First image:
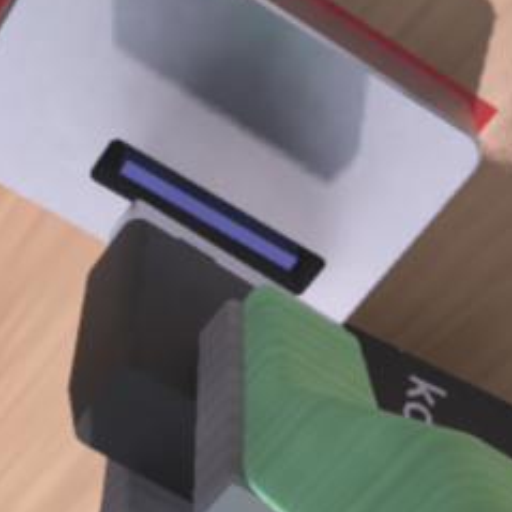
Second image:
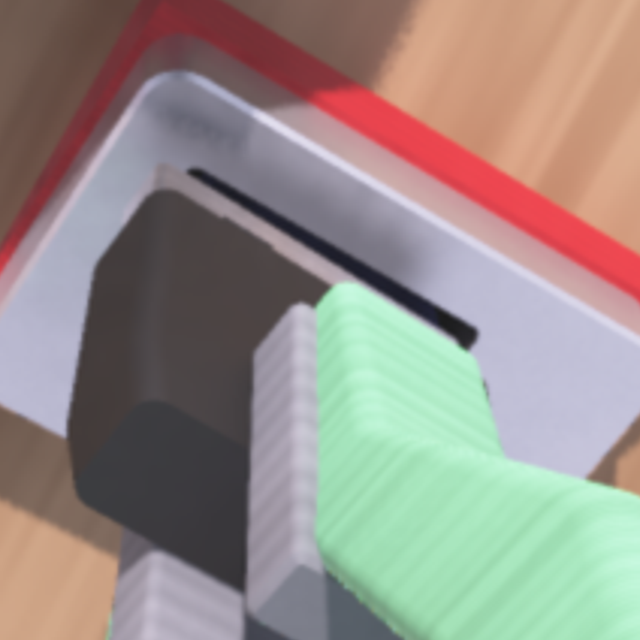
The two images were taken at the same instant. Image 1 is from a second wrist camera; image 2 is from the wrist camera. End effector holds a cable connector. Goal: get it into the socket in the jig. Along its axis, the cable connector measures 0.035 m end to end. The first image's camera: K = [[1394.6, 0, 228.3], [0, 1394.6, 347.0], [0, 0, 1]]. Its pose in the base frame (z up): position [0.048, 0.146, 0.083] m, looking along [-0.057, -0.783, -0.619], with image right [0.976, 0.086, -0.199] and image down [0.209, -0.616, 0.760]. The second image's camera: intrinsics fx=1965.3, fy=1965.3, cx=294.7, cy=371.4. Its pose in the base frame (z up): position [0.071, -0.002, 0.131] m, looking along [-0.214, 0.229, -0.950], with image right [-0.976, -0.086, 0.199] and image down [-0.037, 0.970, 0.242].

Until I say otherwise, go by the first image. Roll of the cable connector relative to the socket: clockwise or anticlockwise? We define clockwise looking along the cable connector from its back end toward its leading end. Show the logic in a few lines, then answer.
Across its leading end, its midline runs from (120, 216) to (332, 345)
Matched to the socket, that would run from (118, 219) to (334, 342)
So it's rolled about 2° clockwise
=> Clockwise
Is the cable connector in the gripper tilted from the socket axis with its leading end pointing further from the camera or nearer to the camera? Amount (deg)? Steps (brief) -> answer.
Leading end at (229, 282)
10 mm back along its center line: (229, 329)
If it were straight, that would be at (226, 333)
The difference has a component of 4.2 px nearer to the camera
At about 7.64 px/mm, that's 4.2 / 7.64 = 0.5 mm
Its back end leans asin(0.5 / 10) = 3° that way, so its leading end points further from the camera
=> Further, 3 degrees
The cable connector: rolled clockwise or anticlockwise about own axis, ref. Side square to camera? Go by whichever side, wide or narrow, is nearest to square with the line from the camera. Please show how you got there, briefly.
Across its leading end, its midline runs from (120, 216) to (332, 345)
Square to the camera, that would run from (100, 282) to (358, 282)
So it's rolled about 35° clockwise
=> Clockwise
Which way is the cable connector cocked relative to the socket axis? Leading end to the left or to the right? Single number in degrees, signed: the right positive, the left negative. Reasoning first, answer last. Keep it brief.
Leading end at (229, 282)
10 mm back along its center line: (229, 329)
If it were straight, that would be at (226, 333)
The difference has a component of 2.7 px to the right
At about 9.33 px/mm, that's 2.7 / 9.33 = 0.3 mm
Its back end leans asin(0.3 / 10) = 2° that way, so its leading end points to the left
=> -2
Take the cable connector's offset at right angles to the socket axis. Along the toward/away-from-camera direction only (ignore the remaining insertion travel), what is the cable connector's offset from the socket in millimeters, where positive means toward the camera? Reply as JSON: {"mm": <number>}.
{"mm": -3.6}
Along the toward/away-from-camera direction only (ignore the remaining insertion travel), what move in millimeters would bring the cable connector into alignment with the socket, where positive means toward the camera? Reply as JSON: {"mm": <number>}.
{"mm": 3.6}
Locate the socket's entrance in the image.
(210, 219)
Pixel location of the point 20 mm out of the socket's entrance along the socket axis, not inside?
(201, 317)
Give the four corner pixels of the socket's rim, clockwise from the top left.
(114, 135), (329, 261), (299, 298), (86, 176)
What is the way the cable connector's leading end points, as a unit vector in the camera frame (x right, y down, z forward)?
[0.00, -0.54, 0.84]
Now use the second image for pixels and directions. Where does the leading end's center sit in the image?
(294, 279)
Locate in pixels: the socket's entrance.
(320, 278)
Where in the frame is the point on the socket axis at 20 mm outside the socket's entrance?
(332, 397)
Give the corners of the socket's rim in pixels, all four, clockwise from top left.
(191, 162), (484, 331), (441, 385), (151, 222)
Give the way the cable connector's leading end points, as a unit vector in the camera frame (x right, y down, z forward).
[0.00, -0.54, 0.84]
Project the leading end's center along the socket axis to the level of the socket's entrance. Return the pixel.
(291, 238)
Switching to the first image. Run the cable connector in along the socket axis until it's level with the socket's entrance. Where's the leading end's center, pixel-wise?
(231, 247)
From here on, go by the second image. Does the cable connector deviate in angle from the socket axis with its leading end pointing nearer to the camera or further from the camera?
Nearer
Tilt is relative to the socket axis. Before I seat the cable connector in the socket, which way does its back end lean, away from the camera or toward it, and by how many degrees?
Away from the camera, by 3 degrees.
